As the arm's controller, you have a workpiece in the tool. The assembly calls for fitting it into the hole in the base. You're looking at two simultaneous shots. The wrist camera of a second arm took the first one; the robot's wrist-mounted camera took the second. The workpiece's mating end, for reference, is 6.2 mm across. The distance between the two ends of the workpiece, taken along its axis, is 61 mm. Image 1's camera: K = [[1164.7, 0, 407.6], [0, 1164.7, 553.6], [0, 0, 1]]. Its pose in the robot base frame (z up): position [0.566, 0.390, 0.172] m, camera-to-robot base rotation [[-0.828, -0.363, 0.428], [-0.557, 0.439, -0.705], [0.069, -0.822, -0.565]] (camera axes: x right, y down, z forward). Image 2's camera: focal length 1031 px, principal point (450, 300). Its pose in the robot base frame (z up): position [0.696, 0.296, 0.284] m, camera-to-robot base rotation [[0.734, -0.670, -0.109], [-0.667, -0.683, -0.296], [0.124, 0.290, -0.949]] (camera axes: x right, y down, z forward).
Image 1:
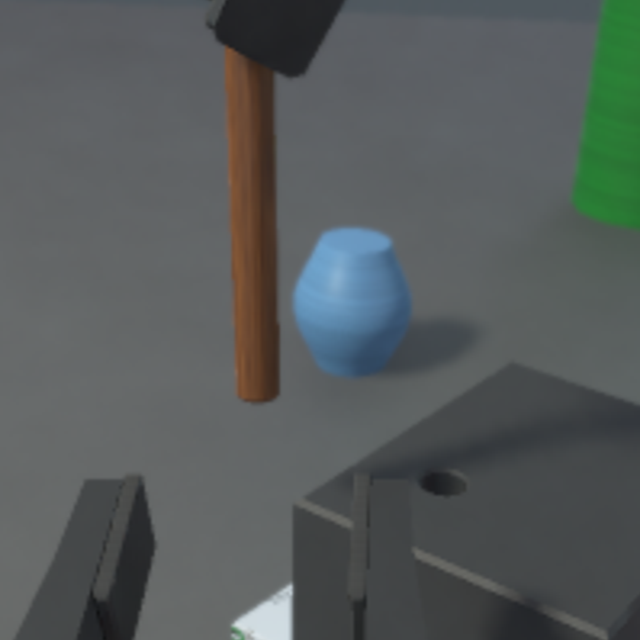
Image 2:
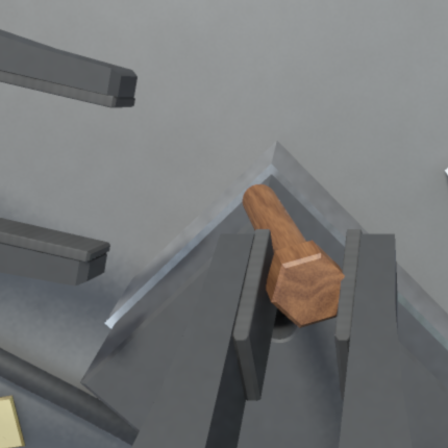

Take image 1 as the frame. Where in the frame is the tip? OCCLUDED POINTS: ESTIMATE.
(258, 397)
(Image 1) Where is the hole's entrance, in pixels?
(443, 481)
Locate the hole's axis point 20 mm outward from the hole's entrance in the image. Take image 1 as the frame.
(455, 365)
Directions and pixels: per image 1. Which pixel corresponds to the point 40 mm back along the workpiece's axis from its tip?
(250, 95)
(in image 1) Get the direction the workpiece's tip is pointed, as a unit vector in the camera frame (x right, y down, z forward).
[-0.03, 0.90, 0.43]
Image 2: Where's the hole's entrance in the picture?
(279, 323)
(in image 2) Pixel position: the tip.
(259, 200)
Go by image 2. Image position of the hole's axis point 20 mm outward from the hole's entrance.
(275, 356)
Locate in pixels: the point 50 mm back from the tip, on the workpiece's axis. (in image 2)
(298, 270)
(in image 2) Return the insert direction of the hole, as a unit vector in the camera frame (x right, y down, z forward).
[-0.12, -0.29, 0.95]
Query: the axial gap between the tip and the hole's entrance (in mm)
17.1 mm
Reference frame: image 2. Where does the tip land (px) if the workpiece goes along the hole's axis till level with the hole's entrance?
(263, 183)
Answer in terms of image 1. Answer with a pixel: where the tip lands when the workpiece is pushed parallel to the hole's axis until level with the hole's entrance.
(258, 500)
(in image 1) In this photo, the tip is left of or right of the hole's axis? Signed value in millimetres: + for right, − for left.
-28.1
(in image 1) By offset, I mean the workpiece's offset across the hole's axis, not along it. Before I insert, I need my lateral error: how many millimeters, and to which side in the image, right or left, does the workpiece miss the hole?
28.1 mm, left
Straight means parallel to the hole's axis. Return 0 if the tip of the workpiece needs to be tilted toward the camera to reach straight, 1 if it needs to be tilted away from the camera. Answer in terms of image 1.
1
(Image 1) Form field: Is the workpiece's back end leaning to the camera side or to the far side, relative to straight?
The back end leans 9° to the far side.
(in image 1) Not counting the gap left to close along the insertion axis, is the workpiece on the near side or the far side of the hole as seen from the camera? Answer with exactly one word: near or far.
near
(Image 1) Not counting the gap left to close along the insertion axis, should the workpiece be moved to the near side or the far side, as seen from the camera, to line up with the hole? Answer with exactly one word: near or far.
far
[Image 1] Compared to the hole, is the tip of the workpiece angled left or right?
Right.
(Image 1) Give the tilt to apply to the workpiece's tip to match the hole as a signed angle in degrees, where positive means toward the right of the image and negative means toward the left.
-2°
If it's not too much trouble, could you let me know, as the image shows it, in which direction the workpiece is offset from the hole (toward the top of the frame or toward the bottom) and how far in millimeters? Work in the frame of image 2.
Toward the top of the frame, 29.2 mm
